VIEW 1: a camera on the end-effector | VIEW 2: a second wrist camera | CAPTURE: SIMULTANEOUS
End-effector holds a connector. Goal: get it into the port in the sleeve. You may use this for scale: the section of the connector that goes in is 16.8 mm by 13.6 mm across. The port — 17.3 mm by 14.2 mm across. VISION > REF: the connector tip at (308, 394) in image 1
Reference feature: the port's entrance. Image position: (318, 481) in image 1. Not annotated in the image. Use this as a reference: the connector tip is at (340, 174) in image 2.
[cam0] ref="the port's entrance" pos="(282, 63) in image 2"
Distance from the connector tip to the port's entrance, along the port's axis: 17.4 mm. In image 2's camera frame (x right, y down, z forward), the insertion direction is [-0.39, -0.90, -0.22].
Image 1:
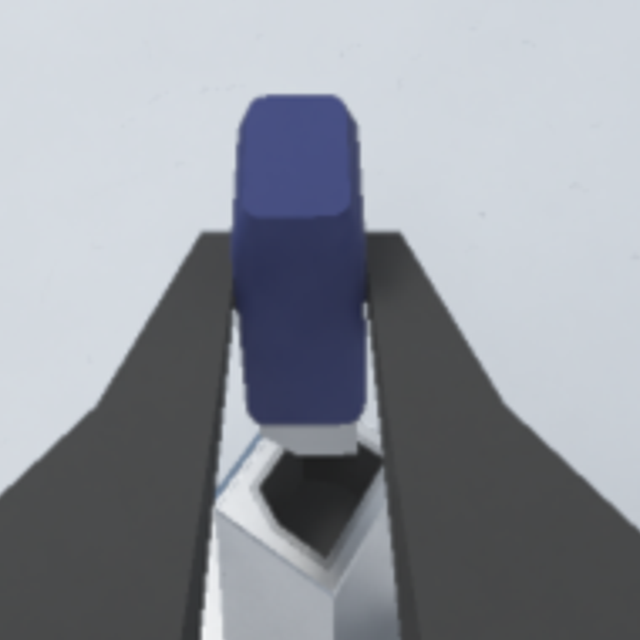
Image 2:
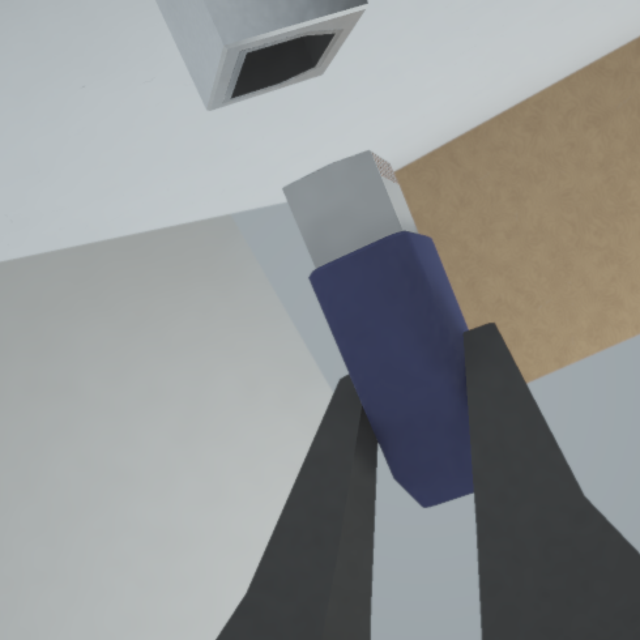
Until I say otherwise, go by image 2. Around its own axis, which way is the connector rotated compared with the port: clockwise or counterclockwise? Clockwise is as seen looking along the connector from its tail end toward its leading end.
Counterclockwise
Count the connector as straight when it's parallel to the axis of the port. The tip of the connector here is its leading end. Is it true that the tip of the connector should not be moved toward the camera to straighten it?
No
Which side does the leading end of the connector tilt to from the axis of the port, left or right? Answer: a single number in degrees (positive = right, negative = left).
1
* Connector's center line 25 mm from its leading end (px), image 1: (302, 286)
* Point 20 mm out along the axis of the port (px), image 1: (316, 387)
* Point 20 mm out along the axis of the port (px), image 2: (338, 194)
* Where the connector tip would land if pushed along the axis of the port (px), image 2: (291, 60)
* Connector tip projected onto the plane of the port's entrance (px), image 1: (309, 475)
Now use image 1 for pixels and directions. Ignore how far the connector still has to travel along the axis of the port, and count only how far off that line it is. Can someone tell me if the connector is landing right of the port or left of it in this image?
It's landing left of it.
